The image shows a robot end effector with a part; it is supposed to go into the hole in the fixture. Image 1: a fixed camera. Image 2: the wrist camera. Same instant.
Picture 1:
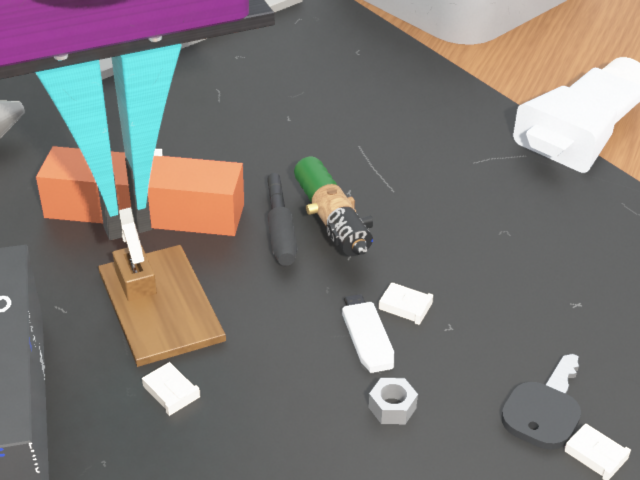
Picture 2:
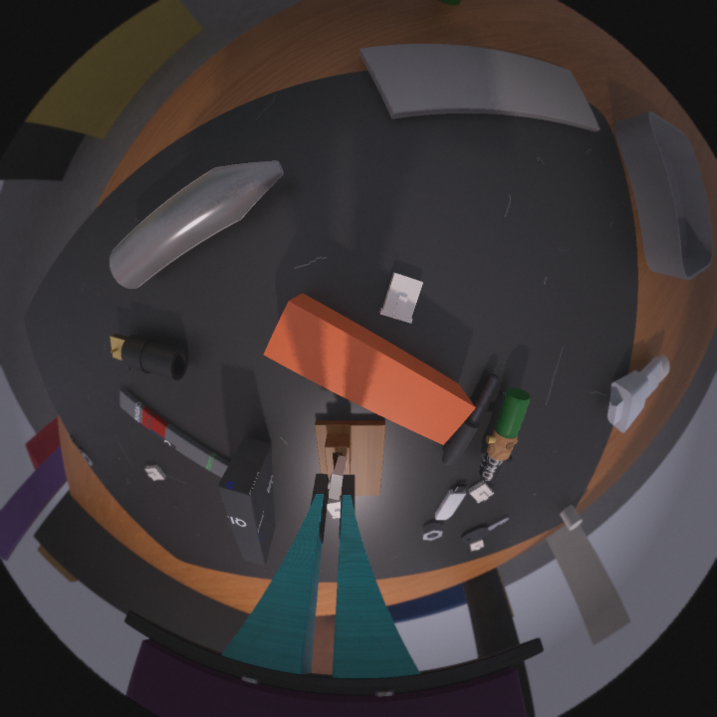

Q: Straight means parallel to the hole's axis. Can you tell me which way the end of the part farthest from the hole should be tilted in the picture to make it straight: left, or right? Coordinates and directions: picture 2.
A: Right

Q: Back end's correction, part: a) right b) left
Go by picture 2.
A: a

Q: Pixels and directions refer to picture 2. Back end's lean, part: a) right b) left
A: b

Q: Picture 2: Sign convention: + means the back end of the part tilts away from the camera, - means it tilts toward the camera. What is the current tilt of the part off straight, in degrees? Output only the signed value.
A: -13.5

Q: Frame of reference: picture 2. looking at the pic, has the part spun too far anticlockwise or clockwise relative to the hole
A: clockwise

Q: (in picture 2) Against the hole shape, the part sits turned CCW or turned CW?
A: CW

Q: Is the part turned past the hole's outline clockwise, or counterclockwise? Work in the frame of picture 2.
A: clockwise

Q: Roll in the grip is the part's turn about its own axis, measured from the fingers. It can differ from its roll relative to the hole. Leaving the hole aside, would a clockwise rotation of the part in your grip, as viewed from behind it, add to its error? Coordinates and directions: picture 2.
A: Yes

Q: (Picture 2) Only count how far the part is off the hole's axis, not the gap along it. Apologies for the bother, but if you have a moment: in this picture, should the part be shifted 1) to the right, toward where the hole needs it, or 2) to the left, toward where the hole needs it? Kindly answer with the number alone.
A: 2

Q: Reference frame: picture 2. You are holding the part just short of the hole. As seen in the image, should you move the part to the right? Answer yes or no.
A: No

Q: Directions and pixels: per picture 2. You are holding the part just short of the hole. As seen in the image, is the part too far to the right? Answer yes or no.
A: Yes
